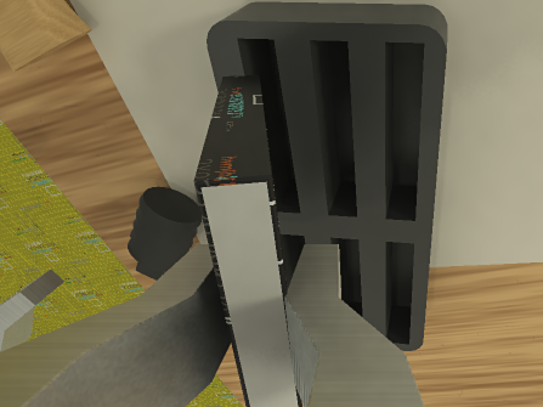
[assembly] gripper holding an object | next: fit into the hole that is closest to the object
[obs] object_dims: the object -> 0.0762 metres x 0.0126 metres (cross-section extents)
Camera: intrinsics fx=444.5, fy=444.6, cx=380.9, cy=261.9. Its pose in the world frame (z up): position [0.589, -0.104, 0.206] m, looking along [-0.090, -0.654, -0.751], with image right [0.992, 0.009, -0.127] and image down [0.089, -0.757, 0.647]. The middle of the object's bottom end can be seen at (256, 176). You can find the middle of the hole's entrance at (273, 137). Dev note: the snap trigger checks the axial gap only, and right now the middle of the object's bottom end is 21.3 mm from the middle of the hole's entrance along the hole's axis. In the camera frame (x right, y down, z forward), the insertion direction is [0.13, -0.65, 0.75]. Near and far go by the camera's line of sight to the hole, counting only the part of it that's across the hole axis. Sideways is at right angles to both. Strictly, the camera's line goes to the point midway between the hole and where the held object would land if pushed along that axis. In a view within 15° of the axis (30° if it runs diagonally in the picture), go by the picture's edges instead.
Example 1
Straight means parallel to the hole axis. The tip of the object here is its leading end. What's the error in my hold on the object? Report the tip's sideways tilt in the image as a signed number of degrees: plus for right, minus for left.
-11°
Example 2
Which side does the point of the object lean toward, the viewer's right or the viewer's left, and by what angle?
The viewer's left, 11°
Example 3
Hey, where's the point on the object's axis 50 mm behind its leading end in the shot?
(259, 232)
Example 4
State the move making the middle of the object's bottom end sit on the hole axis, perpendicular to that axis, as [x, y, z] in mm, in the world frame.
[1.2, 7.1, 0.0]
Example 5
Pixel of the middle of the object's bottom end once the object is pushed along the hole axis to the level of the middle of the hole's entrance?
(272, 152)
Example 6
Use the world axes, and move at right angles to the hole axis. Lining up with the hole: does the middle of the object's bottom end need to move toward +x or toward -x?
+x
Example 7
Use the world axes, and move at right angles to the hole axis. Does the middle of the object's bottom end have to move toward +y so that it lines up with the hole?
Yes
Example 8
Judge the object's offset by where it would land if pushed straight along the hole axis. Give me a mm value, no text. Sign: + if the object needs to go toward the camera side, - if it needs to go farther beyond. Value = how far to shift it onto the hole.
6.3
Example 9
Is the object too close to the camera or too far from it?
Too far
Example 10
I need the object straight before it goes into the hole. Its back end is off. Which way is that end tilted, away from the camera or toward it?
Toward the camera.
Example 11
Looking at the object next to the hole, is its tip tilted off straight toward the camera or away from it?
Its tip is tilted off away from the camera.
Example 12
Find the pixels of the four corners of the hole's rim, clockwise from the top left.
(237, 38), (274, 39), (300, 213), (272, 211)
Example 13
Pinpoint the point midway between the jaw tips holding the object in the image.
(272, 283)
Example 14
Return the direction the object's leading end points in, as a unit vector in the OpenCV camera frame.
[-0.25, -0.51, 0.82]
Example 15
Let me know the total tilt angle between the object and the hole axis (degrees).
23°
